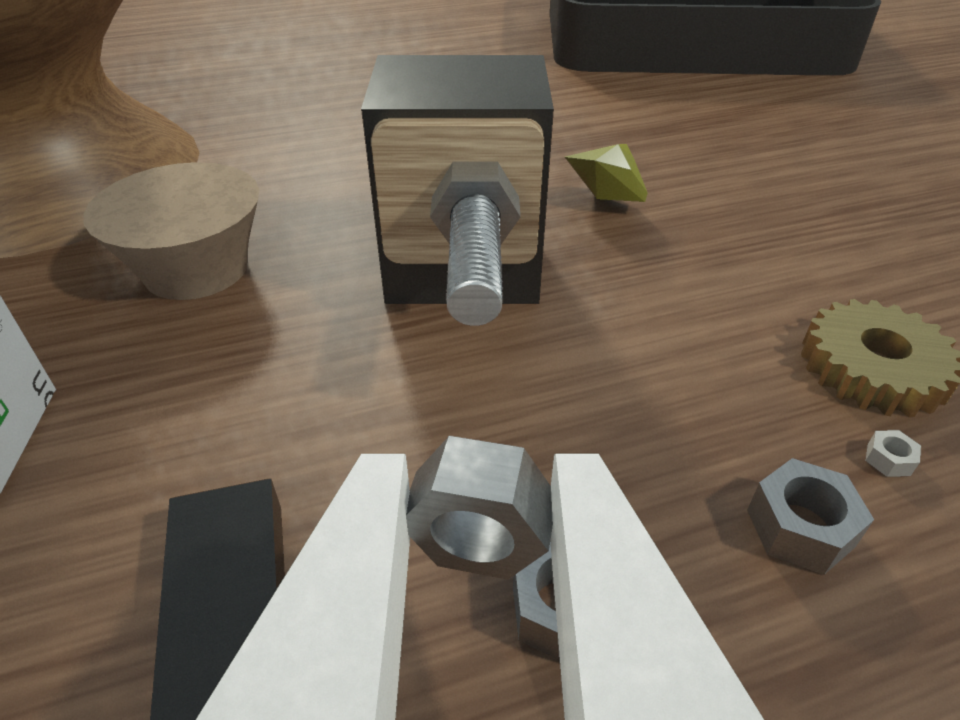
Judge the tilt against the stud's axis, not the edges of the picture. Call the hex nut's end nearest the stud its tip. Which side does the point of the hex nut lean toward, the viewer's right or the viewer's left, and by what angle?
The viewer's right, 12°
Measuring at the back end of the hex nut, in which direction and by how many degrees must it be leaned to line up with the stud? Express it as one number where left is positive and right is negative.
-12°
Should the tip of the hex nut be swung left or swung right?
It should be swung left.
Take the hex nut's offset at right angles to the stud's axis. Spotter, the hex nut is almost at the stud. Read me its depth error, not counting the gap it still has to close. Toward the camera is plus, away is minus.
+2.8 mm
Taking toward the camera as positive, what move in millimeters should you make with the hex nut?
-2.8 mm
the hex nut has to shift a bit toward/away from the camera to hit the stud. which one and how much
away, 2.8 mm
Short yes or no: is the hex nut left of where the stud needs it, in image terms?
No
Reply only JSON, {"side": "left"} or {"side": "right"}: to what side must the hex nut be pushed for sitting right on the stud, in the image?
{"side": "left"}
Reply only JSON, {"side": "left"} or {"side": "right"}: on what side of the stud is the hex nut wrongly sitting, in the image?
{"side": "right"}
